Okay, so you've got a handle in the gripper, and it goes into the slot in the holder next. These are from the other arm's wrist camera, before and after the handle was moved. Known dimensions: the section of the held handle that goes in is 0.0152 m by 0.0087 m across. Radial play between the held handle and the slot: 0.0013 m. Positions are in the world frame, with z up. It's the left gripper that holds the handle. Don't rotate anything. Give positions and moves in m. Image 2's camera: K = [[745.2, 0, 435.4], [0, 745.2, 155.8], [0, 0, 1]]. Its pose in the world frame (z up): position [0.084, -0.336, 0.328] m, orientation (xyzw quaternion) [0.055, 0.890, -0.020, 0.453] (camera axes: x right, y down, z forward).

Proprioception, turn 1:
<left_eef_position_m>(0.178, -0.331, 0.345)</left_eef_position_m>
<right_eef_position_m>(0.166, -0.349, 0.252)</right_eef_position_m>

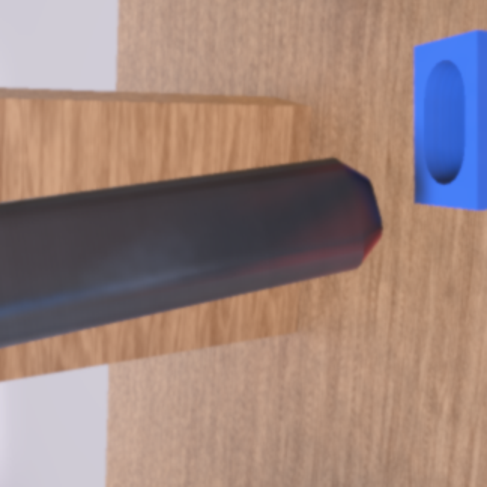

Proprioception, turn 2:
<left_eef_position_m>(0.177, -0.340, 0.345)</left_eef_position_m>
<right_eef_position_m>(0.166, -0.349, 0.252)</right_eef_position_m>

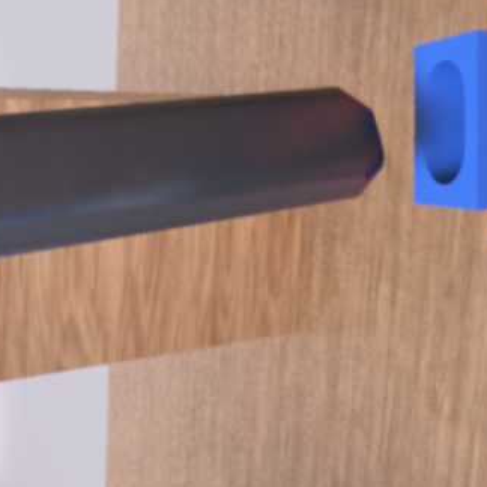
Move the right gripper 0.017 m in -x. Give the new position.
(0.149, -0.349, 0.252)
